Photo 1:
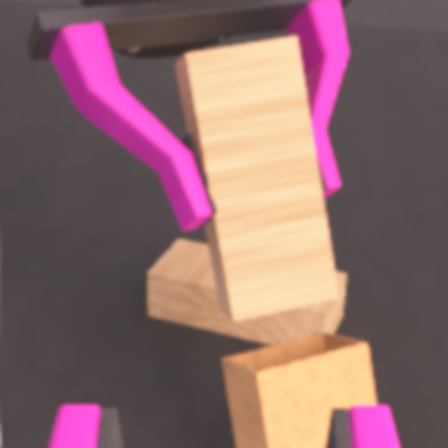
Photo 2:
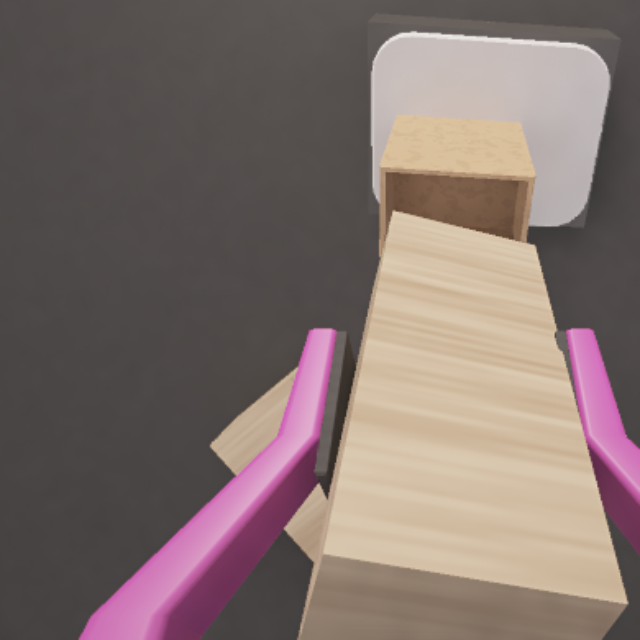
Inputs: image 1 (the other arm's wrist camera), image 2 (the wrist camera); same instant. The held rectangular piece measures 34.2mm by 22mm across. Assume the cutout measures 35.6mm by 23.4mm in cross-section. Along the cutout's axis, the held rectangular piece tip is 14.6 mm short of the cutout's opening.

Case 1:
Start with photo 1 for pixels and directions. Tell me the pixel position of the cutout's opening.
(293, 350)
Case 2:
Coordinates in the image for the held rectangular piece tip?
(277, 304)
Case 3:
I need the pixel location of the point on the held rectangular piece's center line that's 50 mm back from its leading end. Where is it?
(251, 150)
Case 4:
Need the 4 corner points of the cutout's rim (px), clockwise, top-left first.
(228, 358), (323, 333), (360, 343), (259, 371)
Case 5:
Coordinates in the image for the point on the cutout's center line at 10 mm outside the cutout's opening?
(288, 320)
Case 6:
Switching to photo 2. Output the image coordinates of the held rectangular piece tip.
(452, 267)
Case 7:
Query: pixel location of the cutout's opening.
(454, 218)
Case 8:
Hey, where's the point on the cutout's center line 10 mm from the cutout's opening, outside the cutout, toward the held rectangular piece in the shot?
(453, 237)
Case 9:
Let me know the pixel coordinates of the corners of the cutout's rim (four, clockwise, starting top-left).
(385, 171), (528, 181), (517, 261), (385, 253)
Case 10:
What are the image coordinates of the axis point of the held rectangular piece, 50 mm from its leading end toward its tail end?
(452, 428)
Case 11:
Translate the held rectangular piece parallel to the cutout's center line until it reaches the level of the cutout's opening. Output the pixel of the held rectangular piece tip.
(453, 238)
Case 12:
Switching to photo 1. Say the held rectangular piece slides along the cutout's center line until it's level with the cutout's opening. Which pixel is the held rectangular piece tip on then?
(284, 348)
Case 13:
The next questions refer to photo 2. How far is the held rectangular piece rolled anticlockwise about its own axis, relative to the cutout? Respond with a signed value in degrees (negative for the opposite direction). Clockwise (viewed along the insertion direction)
-12
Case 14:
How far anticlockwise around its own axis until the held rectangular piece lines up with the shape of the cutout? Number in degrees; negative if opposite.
12
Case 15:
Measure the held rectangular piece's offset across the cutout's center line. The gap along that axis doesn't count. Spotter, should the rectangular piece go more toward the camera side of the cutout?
Yes
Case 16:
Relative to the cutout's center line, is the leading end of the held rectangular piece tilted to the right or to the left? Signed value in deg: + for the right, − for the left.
-1
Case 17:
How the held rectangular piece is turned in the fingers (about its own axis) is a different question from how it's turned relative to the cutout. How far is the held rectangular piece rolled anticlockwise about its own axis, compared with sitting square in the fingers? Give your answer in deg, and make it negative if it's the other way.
-16
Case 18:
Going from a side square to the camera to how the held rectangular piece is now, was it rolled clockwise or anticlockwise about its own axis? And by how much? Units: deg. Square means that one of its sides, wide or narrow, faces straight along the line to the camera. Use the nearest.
clockwise, 16 deg
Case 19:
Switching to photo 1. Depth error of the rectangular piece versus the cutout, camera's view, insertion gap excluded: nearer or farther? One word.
farther
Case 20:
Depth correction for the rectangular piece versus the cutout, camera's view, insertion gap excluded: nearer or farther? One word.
nearer
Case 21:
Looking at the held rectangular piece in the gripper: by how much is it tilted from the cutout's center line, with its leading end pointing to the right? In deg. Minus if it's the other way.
1
